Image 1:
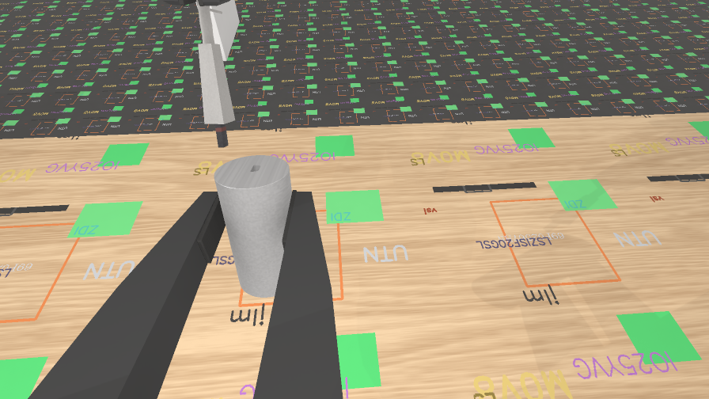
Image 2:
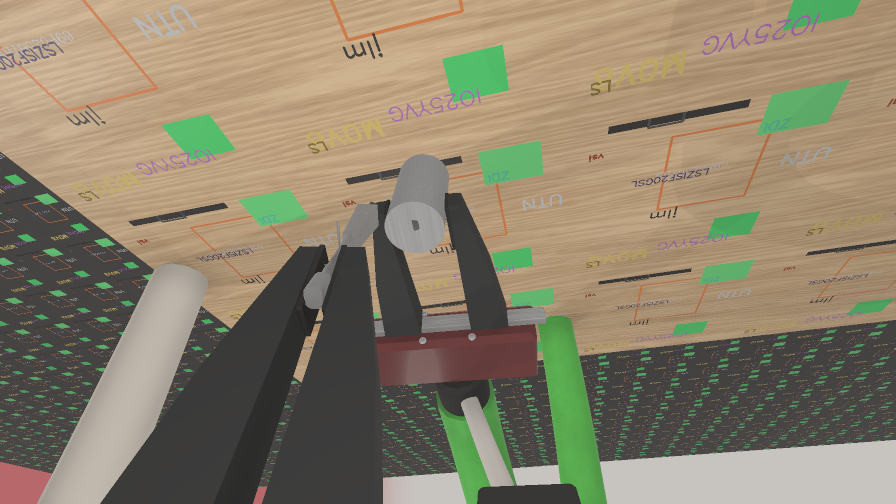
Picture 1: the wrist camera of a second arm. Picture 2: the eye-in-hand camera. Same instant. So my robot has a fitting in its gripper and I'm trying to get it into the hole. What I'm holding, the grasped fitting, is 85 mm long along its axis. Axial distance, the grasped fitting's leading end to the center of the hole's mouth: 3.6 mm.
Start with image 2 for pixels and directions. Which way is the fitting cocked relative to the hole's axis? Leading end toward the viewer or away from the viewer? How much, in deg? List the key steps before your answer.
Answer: If it were straight, the fitting would be seen about 31° from end-on
It's seen about 23° from end-on
Its back end leans 31 - 23 = 8° toward the viewer, so its leading end points away from the viewer
Answer: 8 deg away
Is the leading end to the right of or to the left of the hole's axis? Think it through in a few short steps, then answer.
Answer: Leading end at (373, 206), hole at (415, 225)
Gap along the axis ≈ 3.6 mm
Pushed straight in, it lands at (374, 203)
Its miss has a component of 45.2 px to the left
Scale that way ≈ 2.04 px/mm
Offset = 45.2 / 2.04 = 22.2 mm
Answer: Left
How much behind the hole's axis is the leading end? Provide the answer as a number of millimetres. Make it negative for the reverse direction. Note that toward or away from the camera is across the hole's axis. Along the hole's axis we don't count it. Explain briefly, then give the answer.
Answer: Image 2: leading end at (373, 206), hole at (415, 225)
Image 1: leading end at (223, 146), hole at (255, 168)
Let g be the gap along the axis, d the offset away from image 2's camera, and s the offset to the right in image 2
s ≈ -22.1 mm
In image 2 it looks -4.8 mm out along the axis: 0.53 g + 0.84 d + 0.08 s = -4.8
In image 1 it looks 11.7 mm out along the axis: 0.9 g - 0.32 d - 0.3 s = 11.7
Solving: g = 3.6 mm, d = -5.9 mm
Answer: -5.9
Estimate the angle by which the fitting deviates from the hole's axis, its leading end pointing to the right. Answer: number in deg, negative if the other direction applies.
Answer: 4
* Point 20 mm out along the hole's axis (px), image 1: (248, 122)
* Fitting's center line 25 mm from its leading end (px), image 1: (215, 88)
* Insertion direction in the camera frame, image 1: [0.00, 0.85, 0.53]
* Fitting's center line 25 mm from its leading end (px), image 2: (360, 226)
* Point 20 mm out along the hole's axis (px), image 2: (411, 247)
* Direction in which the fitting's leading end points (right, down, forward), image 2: [0.06, -0.42, 0.90]
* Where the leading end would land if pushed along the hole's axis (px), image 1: (225, 153)
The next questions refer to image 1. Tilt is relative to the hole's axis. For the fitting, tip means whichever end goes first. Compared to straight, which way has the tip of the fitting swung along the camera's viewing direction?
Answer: Toward the camera
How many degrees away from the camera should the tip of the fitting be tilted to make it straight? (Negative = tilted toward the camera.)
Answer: 9°
